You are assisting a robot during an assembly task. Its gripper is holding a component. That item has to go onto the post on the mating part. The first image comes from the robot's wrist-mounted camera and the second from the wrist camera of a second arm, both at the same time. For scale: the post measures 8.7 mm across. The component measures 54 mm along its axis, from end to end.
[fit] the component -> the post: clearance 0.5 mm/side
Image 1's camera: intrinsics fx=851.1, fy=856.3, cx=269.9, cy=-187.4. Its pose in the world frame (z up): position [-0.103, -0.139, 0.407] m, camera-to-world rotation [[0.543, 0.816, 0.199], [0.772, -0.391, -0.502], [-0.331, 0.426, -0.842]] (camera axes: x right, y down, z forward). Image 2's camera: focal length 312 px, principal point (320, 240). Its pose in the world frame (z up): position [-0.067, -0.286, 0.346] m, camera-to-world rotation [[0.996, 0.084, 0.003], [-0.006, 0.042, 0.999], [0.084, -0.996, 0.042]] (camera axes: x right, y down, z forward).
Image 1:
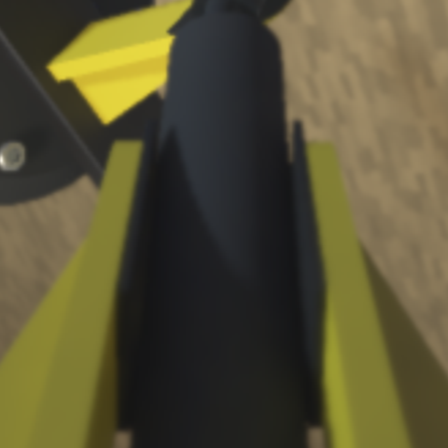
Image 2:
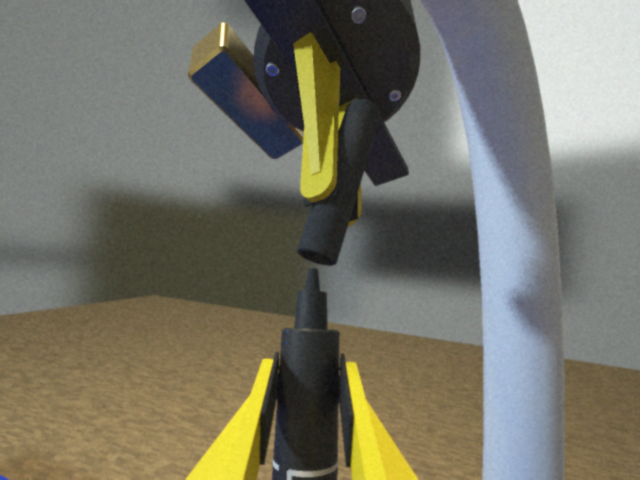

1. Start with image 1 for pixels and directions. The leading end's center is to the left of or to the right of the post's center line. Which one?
right
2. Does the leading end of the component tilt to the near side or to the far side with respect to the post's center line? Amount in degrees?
near side, 7°
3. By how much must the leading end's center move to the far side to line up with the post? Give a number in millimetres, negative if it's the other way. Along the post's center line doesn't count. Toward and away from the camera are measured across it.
1.4
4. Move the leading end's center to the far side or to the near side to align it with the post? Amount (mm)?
far side, 1.4 mm
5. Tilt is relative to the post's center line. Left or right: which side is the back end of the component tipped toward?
Right
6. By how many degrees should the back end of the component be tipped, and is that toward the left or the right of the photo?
14°, toward the left.
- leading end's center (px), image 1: (225, 54)
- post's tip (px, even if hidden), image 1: (211, 39)
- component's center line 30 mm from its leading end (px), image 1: (221, 344)
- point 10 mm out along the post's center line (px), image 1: (189, 93)
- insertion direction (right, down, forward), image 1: [0.15, -0.28, 0.95]
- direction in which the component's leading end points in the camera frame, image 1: [-0.03, -0.46, 0.89]
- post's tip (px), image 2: (313, 269)
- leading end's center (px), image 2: (316, 258)
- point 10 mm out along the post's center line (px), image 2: (314, 234)
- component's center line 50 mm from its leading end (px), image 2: (360, 122)
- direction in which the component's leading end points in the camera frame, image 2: [-0.29, 0.90, -0.33]
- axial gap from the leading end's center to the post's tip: 3.7 mm
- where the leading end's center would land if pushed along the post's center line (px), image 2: (315, 270)
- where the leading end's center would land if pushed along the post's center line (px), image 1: (232, 36)
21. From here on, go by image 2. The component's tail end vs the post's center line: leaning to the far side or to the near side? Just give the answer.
far side
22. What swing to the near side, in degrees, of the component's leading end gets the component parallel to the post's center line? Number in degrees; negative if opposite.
-3
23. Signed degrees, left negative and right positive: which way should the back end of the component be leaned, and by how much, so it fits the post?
-15°
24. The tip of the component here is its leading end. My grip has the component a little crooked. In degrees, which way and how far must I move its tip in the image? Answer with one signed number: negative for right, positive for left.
-15°
